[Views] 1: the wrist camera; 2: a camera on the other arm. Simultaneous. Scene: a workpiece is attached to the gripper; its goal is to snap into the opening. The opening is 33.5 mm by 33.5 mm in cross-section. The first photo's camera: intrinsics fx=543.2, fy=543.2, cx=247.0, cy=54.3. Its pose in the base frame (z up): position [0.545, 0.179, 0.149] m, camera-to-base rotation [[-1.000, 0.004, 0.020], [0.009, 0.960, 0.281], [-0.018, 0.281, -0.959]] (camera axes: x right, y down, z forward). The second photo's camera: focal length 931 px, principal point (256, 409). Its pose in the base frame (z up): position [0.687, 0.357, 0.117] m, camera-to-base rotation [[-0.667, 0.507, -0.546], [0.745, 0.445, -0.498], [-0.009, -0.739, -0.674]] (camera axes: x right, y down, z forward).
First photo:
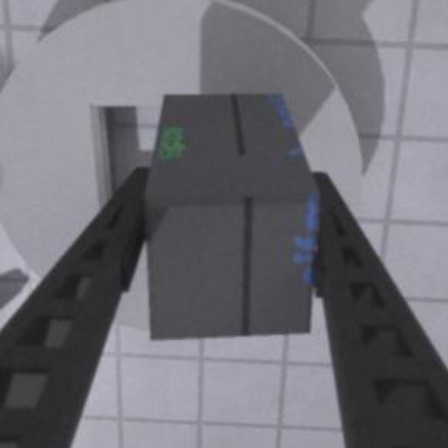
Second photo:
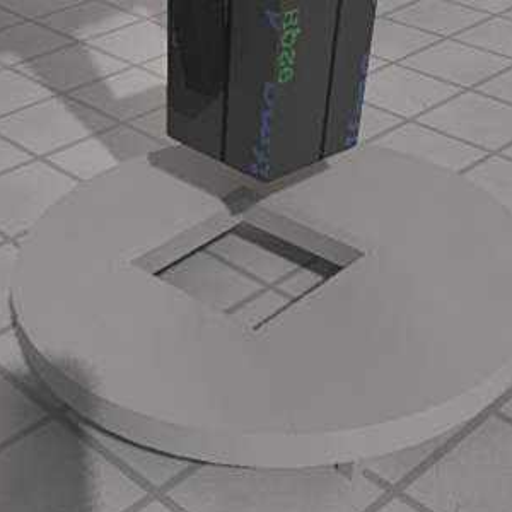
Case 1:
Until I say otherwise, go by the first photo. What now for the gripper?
Tilt the workpiece's tail end 6 deg to the left, pivoting on its tip. Shift the workpiece 1.39 cm to the left and 1.61 cm away from the viewer. Then guide it straight in.
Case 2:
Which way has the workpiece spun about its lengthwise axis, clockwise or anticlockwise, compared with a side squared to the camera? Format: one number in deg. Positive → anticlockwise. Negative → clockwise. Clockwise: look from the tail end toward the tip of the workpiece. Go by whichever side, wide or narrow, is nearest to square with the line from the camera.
-4
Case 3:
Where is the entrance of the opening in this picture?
(162, 165)
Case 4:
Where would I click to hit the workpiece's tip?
(223, 145)
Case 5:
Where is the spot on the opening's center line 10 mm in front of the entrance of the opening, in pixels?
(155, 184)
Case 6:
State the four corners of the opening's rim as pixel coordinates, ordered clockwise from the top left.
(95, 108), (222, 108), (224, 219), (106, 218)
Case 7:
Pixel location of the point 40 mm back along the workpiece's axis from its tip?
(230, 250)
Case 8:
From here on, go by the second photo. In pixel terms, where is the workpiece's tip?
(261, 144)
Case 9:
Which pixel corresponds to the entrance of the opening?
(248, 250)
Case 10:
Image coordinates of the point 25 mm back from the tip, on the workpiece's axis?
(271, 18)
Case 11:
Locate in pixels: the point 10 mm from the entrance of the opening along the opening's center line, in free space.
(247, 205)
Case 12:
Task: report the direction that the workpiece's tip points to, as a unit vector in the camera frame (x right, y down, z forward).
[-0.07, 0.77, 0.63]
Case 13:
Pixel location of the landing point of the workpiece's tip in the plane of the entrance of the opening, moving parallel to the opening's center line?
(262, 196)
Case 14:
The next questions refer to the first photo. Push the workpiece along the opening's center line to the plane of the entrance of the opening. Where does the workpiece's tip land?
(225, 125)
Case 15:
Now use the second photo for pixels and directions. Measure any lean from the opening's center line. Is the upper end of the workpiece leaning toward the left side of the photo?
No
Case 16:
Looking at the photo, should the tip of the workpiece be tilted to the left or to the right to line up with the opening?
To the right.
